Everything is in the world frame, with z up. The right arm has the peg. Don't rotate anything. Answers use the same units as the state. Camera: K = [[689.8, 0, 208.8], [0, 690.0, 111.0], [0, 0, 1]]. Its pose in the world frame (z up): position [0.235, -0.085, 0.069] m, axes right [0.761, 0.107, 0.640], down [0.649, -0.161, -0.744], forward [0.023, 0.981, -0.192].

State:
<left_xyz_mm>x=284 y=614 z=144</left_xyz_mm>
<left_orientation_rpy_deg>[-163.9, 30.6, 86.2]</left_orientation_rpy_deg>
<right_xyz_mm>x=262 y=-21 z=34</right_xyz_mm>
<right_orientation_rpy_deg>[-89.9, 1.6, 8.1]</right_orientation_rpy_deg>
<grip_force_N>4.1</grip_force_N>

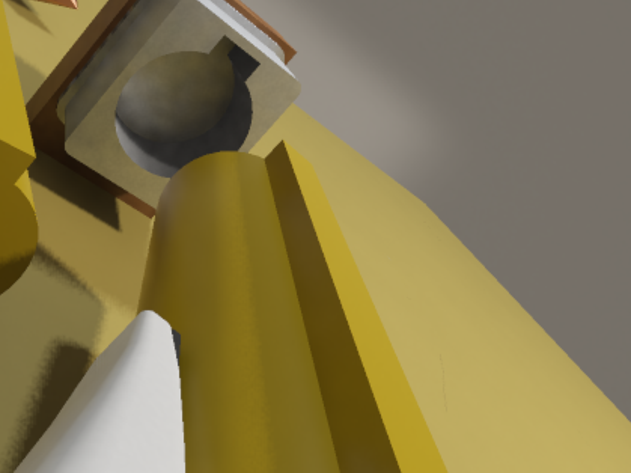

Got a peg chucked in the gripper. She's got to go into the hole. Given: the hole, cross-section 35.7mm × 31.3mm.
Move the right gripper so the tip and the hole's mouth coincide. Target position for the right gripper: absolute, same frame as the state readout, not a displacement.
x=243 y=9 z=37
